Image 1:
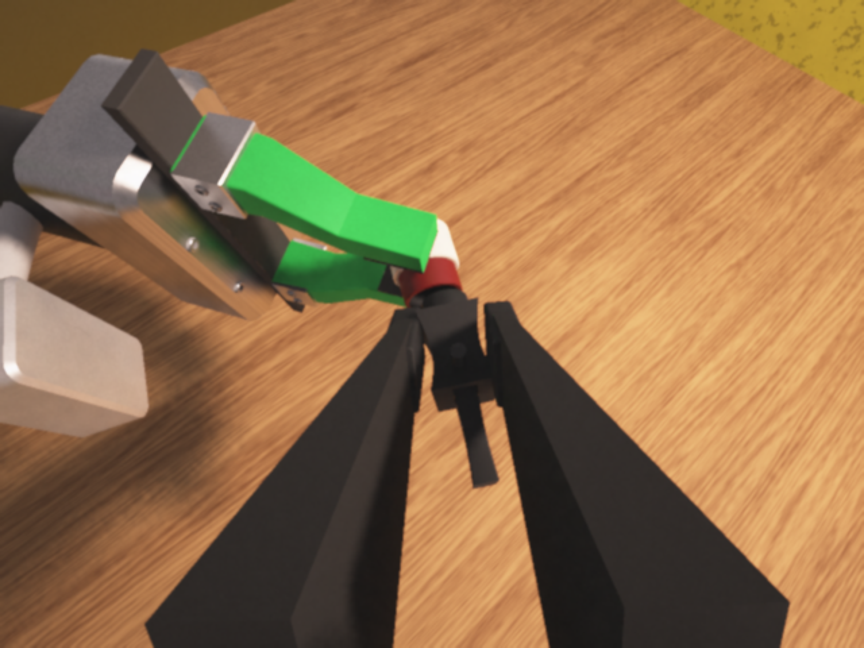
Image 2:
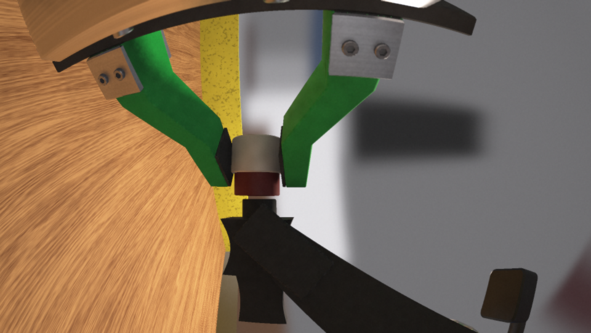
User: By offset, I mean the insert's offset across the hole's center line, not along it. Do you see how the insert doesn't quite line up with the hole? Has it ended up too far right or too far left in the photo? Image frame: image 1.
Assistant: It's ended up too far right.
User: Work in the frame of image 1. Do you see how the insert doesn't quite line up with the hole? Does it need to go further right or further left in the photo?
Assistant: It needs to go further left.
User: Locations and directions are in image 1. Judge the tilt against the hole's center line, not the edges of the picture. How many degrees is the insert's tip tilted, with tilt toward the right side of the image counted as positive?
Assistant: 4°
